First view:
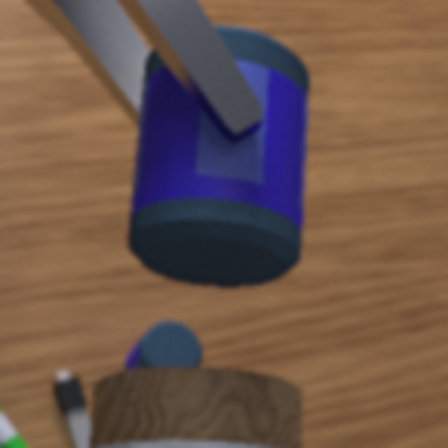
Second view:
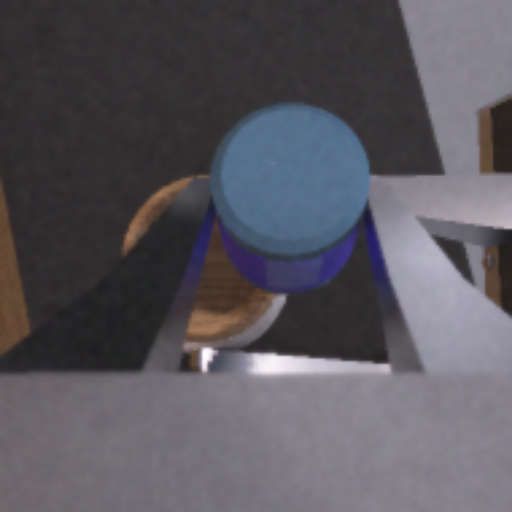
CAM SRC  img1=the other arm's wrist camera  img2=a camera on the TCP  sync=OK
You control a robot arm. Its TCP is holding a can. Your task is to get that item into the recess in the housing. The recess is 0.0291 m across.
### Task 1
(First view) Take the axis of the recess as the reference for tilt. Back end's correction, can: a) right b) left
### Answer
b
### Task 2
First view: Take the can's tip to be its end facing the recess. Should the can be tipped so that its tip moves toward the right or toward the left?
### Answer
Its tip should move toward the right.
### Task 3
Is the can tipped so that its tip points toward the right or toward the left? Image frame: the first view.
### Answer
Its tip points toward the left.
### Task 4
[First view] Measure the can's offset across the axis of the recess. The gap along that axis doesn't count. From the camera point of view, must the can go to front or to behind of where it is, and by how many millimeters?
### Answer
To behind, 19.2 mm
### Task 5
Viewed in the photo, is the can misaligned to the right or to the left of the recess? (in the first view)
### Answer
Right
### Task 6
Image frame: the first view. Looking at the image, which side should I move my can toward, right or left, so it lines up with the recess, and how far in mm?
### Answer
Left, 1.7 mm
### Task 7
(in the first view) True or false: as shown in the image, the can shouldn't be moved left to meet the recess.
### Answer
False
